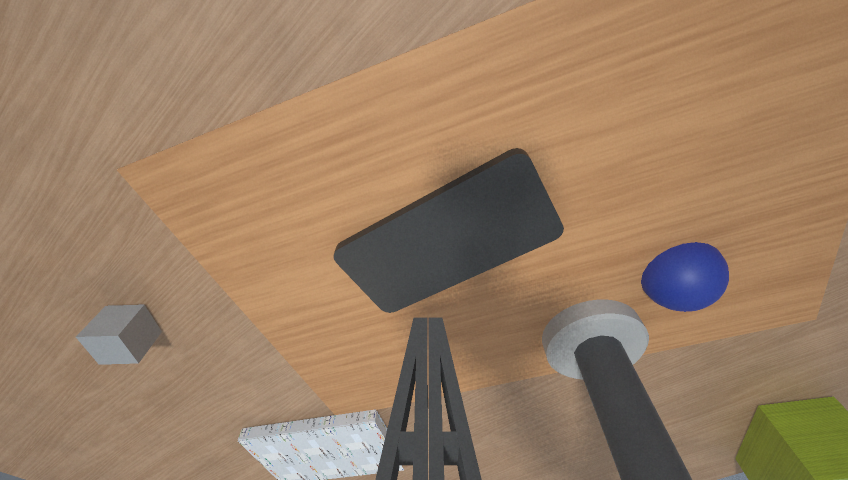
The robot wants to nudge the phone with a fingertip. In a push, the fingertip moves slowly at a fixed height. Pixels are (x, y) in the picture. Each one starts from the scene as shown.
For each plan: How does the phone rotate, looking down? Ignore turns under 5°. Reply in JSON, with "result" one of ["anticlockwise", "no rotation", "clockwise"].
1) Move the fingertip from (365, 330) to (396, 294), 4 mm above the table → {"result": "no rotation"}
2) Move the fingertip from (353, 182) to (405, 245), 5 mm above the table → {"result": "anticlockwise"}
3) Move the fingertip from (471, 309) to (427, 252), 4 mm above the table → {"result": "clockwise"}
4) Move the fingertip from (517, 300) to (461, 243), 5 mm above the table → {"result": "anticlockwise"}
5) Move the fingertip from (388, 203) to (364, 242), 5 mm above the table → {"result": "anticlockwise"}
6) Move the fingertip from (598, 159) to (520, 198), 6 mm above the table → {"result": "no rotation"}
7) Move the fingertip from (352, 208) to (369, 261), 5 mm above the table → {"result": "anticlockwise"}
